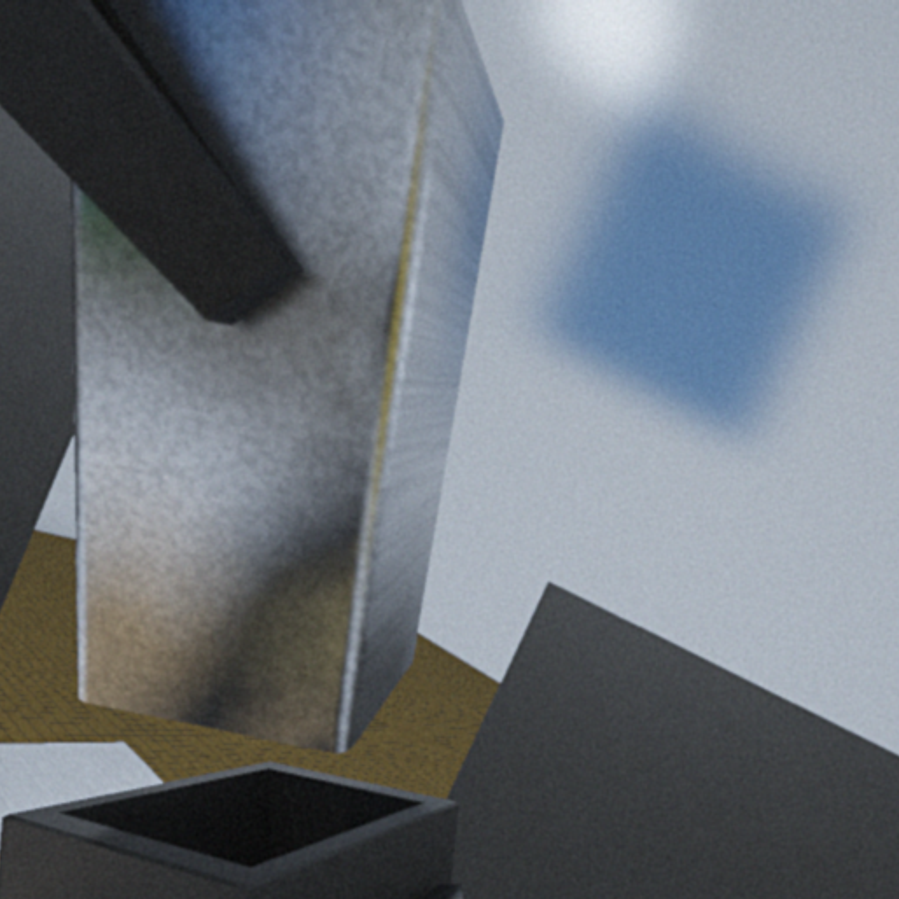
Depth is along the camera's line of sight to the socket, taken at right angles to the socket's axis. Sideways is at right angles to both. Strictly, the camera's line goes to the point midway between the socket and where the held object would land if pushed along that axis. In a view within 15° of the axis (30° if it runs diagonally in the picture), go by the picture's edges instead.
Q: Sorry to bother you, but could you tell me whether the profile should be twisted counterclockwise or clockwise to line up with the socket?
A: Clockwise
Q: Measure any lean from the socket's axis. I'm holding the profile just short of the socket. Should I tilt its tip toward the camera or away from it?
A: Toward the camera.
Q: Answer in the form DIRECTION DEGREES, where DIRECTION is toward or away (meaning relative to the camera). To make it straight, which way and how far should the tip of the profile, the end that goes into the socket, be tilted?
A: toward 20.8
